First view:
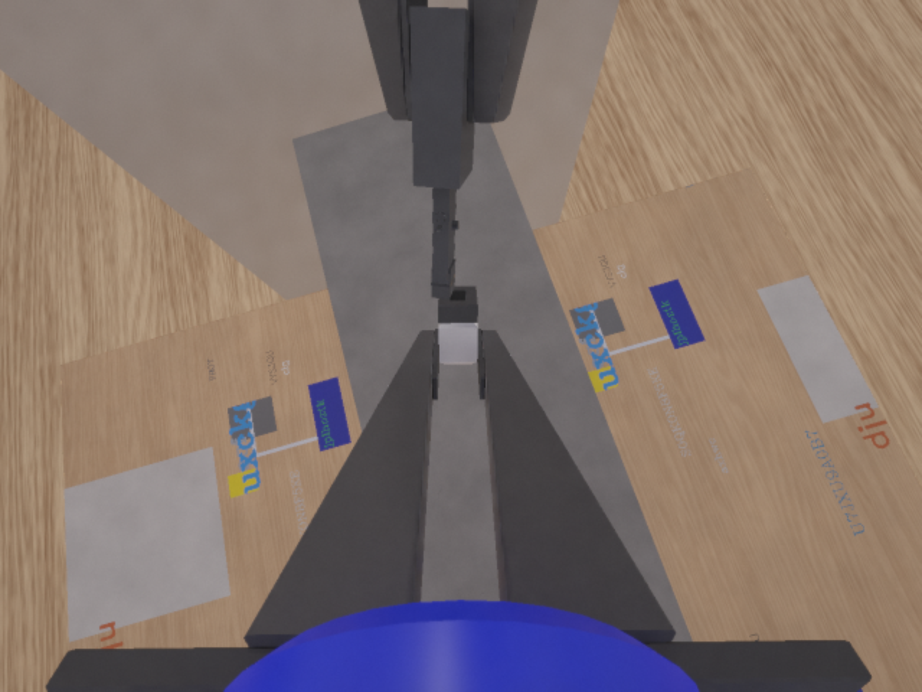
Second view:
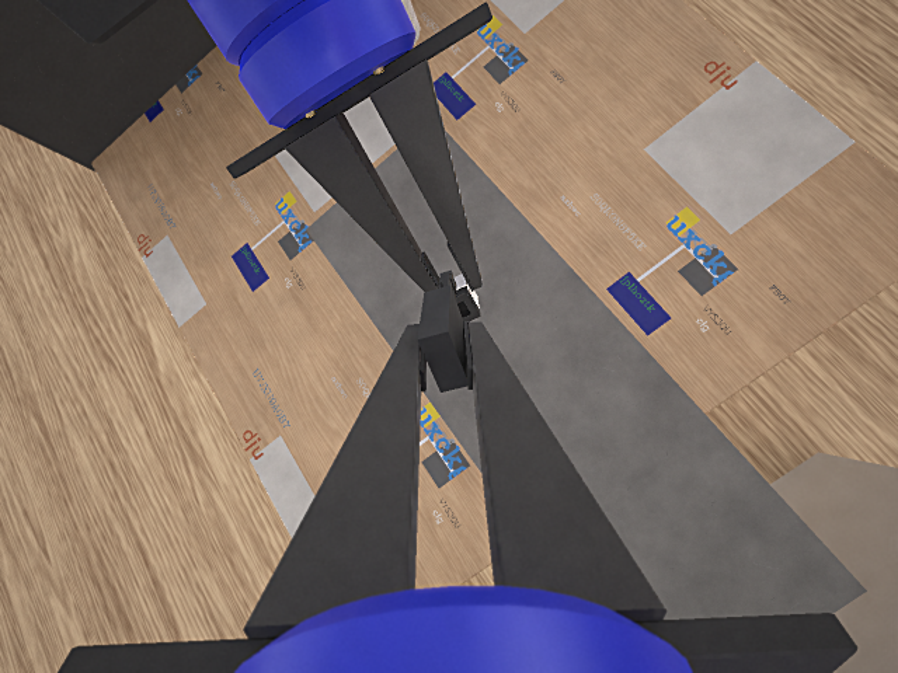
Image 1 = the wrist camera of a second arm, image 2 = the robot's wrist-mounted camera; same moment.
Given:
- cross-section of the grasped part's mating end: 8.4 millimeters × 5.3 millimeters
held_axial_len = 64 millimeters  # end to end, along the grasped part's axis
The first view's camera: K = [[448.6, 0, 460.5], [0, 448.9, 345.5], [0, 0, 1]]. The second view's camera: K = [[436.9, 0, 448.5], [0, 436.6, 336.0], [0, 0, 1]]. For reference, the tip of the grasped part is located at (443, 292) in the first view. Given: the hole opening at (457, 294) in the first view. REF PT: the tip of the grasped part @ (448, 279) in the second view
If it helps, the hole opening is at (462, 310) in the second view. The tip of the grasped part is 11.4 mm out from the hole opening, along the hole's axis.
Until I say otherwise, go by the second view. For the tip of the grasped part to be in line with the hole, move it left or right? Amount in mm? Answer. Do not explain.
5.2 mm right

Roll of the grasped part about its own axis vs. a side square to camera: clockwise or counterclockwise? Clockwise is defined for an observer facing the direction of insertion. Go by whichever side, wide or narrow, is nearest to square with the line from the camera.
counterclockwise

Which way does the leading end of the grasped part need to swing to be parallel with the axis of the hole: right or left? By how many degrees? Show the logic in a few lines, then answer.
Leading end at (448, 279)
50 mm back along its center line: (445, 339)
If it were straight, that would be at (452, 341)
The difference has a component of 7.1 px left
At about 2.76 px/mm, that's 7.1 / 2.76 = 2.6 mm
Its rear end leans asin(2.6 / 50) = 3° that way, so its leading end points right
Answer: 3° left

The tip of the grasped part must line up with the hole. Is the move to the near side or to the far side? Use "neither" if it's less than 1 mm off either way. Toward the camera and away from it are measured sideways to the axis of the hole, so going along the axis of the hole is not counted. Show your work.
The second view: leading end at (448, 279), hole at (462, 310)
The first view: leading end at (443, 292), hole at (457, 294)
Let g be the gap along the axis, d the offset away from the second view's camera, and s the offset to the right in the second view
s ≈ -5.2 mm
In the second view it looks -14.7 mm out along the axis: 0.51 g + 0.86 d + 0.02 s = -14.7
In the first view it looks 0.7 mm out along the axis: 0.91 g + 0.37 d + 0.15 s = 0.7
Solving: g = 11.2 mm, d = -23.6 mm
Answer: far side

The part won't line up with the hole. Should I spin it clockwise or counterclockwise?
Spin it 9° counterclockwise.

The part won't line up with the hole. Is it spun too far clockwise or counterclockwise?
It's spun 9° too far clockwise.

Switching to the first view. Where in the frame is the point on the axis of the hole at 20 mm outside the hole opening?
(457, 237)

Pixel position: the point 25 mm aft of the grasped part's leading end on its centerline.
(444, 203)

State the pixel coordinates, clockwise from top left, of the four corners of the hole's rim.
(449, 290), (465, 289), (466, 300), (449, 300)

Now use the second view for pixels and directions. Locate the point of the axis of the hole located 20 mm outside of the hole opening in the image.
(464, 331)

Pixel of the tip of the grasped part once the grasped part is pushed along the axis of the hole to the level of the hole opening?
(448, 268)

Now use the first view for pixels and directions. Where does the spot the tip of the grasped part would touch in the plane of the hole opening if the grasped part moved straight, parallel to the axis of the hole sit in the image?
(444, 327)
